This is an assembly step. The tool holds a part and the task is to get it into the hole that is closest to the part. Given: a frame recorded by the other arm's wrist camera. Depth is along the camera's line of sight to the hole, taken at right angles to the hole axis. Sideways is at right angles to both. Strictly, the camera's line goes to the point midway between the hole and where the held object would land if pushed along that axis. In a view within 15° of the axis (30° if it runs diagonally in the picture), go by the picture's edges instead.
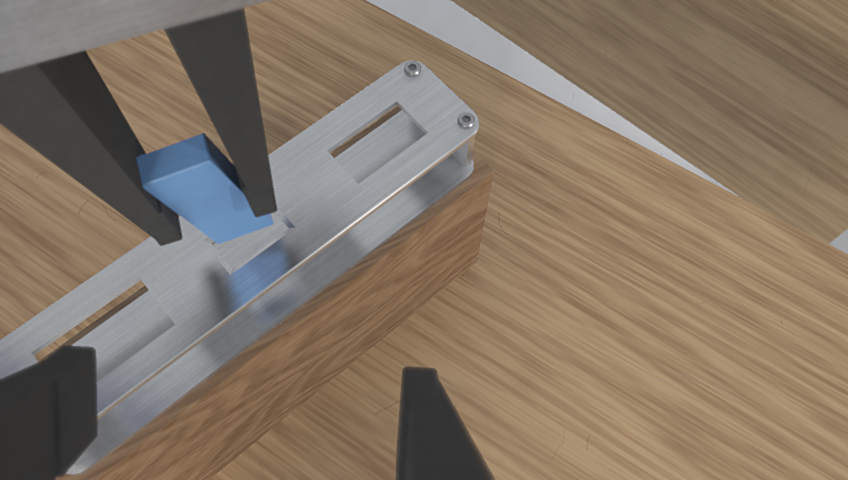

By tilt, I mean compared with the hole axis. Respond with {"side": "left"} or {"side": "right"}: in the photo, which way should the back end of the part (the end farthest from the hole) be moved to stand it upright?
{"side": "right"}
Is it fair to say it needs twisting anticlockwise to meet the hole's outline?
Yes
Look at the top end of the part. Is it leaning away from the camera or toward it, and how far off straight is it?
Toward the camera, 3 degrees
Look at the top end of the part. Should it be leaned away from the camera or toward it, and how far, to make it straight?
Away from the camera, 3 degrees
